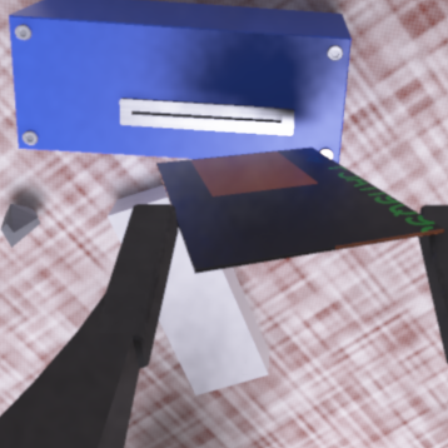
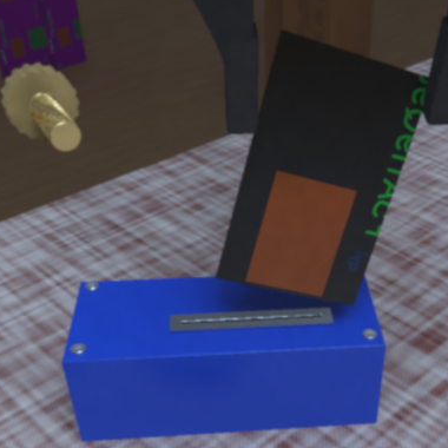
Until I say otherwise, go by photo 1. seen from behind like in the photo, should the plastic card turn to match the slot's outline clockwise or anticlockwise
clockwise
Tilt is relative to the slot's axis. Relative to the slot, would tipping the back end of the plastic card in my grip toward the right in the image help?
No
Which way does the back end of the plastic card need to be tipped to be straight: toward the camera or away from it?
The back end needs to be tipped away from the camera.
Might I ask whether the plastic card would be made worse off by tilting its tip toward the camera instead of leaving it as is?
No
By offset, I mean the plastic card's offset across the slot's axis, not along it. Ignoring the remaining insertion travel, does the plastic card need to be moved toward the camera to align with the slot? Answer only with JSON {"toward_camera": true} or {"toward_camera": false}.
{"toward_camera": true}
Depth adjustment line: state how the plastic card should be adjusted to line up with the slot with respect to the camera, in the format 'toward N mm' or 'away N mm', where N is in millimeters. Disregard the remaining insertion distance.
toward 3.4 mm
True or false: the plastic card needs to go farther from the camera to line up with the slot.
False
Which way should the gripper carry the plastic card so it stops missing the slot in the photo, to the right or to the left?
It should carry it to the left.
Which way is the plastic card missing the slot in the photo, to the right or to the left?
It's missing it to the right.
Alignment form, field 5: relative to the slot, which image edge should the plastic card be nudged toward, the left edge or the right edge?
Left edge
